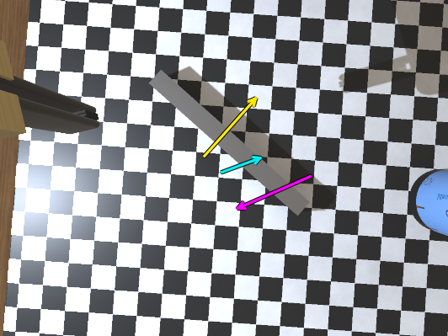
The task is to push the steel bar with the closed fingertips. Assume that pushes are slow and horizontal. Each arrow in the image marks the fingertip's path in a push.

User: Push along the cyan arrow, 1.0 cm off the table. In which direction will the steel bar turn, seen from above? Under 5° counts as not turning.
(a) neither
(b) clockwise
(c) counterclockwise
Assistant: c

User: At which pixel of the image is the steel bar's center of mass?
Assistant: (229, 143)

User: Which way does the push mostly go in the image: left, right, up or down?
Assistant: right

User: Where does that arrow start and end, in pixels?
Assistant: From (221, 172) to (260, 157)
